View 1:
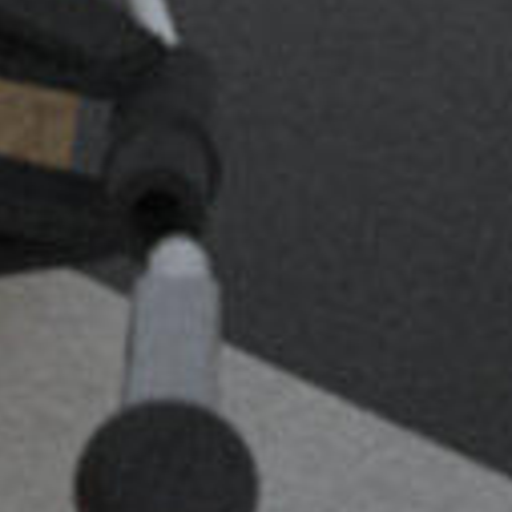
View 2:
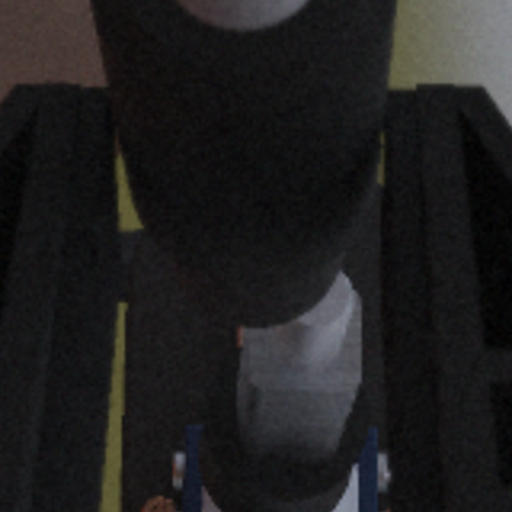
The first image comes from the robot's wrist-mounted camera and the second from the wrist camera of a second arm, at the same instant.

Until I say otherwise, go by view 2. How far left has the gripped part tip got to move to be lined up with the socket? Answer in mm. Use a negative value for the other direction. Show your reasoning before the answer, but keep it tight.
Tip at [316, 294], socket at [256, 241]
Gap along the axis ≈ 21.8 mm
Pushed straight in, it lands at [320, 195]
Its miss has a component of 63.9 px right
Scale that way ≈ 17.28 px/mm
Offset = 63.9 / 17.28 = 3.7 mm
Answer: 3.7

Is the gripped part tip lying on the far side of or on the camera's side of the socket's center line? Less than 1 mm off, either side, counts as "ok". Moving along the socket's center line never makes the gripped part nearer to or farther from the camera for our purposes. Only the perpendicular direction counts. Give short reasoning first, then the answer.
View 2: tip at [316, 294], socket at [256, 241]
View 1: tip at [178, 262], socket at [156, 217]
Let g be the gap along the axis, d the offset away from view 2's camera, and s the offset to the right in view 2
s ≈ 3.7 mm
In view 2 it looks 3.7 mm out along the axis: 0.28 g - 0.96 d + 0.05 s = 3.7
In view 1 it looks 3.7 mm out along the axis: 0.34 g - 0.07 d - 0.94 s = 3.7
Solving: g = 21.7 mm, d = 2.7 mm
Answer: far side

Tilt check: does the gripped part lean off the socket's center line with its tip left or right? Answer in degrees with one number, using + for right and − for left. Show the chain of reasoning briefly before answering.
Tip at [316, 294]
50 mm back along its center line: [277, 447]
If it were straight, that would be at [310, 448]
The difference has a component of 32.8 px left
At about 11.65 px/mm, that's 32.8 / 11.65 = 2.8 mm
Its tail end leans asin(2.8 / 50) = 3° that way, so its tip points right
Answer: 3
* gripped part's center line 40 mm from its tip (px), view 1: [165, 505]
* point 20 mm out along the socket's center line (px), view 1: [148, 295]
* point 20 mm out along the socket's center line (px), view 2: [260, 328]
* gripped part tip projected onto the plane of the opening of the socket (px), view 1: [183, 181]
